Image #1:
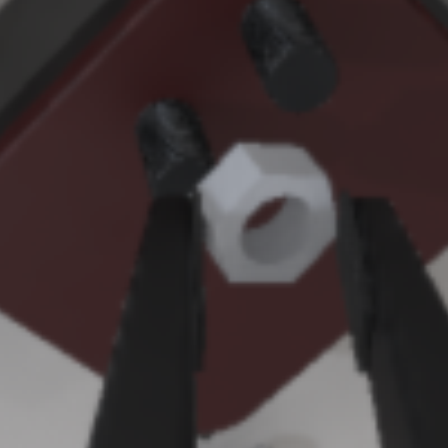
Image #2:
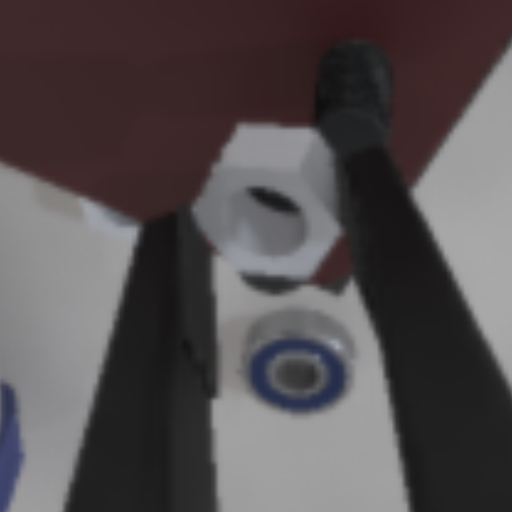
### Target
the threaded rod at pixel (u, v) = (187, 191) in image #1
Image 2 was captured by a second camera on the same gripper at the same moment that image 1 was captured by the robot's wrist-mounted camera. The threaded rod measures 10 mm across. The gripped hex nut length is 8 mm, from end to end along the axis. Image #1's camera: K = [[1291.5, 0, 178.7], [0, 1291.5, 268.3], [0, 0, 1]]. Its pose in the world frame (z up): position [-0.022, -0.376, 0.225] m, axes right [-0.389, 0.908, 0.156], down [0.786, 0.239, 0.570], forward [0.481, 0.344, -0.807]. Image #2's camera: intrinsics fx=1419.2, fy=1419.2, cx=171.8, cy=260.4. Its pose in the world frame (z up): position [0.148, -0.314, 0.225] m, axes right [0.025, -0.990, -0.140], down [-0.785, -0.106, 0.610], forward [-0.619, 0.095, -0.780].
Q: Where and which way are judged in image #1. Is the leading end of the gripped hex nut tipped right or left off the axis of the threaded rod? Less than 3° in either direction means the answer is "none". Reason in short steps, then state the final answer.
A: Leading end at [252, 197]
10 mm back along its center line: [282, 236]
If it were straight, that would be at [268, 238]
The difference has a component of 13.6 px right
At about 7.87 px/mm, that's 13.6 / 7.87 = 1.7 mm
Its tail end leans asin(1.7 / 10) = 10° that way, so its leading end points left
Answer: left
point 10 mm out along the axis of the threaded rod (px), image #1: [199, 231]
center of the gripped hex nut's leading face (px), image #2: [283, 179]
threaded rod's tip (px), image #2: [349, 145]
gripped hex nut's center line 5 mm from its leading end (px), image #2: [272, 204]
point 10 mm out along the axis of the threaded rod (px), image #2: [345, 192]
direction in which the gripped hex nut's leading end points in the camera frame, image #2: [0.31, -0.63, 0.71]
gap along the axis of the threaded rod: 3.4 mm
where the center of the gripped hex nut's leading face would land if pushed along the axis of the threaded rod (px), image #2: [285, 164]
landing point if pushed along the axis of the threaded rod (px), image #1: [247, 183]

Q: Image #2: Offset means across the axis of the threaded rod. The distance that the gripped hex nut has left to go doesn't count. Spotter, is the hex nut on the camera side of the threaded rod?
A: No

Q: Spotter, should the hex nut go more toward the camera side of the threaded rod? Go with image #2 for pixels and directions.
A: Yes
